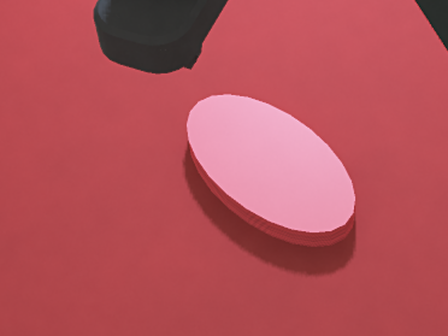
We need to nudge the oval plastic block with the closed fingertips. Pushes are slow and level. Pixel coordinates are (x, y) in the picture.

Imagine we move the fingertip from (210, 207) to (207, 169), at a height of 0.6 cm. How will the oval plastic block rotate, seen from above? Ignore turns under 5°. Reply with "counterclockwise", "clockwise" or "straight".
clockwise
